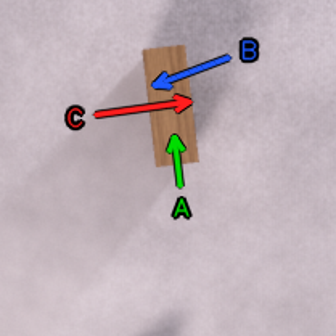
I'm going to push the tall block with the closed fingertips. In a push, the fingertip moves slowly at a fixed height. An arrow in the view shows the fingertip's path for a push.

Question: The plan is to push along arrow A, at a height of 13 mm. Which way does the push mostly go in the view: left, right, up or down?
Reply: up

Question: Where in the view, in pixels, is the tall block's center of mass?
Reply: [170, 104]

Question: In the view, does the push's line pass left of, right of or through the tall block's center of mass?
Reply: Through it

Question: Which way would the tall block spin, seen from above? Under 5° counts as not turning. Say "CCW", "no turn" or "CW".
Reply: no turn
